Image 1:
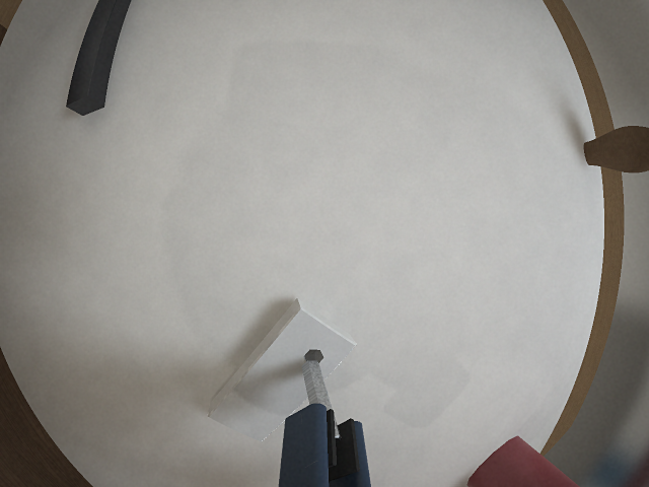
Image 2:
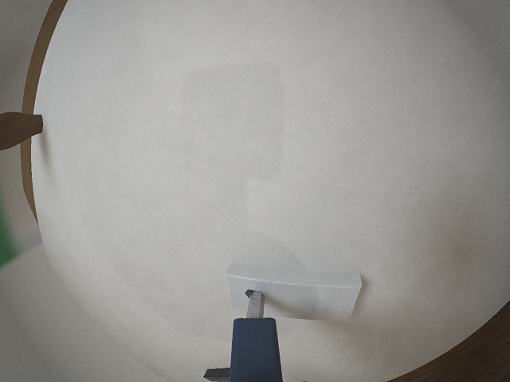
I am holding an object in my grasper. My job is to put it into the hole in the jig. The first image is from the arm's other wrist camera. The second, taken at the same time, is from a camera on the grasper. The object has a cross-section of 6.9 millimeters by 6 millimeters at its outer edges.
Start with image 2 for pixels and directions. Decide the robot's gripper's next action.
Tilt the object's back end 8 deg left and 11 deg away from the camera, pivoting on its tip. Twist it 3 deg counterclockwise, as seen from its back end. Shift the object 3 mm left and 2 mm away from the camera. Then guide it straight in.

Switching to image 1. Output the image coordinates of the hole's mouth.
[313, 357]

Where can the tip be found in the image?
[310, 365]

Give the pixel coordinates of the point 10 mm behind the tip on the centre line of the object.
[315, 386]

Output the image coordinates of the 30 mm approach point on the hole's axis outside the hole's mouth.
[334, 413]

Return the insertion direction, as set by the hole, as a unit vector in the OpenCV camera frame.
[-0.22, -0.10, 0.97]

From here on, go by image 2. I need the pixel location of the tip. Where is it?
[257, 295]

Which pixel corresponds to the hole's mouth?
[252, 294]

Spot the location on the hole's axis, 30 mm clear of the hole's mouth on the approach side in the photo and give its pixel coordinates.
[230, 345]

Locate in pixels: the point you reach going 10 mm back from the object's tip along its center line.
[255, 309]

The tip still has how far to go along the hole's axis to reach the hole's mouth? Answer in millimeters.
1 mm

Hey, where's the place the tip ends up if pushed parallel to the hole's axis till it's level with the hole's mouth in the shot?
[258, 294]

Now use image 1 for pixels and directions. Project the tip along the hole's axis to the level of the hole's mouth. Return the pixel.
[310, 364]
